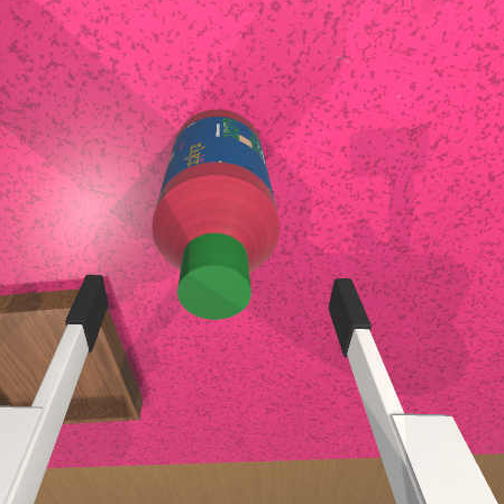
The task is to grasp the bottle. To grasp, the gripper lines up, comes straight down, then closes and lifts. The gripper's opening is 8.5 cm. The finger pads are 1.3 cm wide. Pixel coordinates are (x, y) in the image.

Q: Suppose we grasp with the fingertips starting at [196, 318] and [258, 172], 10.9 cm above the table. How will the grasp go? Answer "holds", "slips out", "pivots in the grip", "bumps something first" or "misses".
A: holds
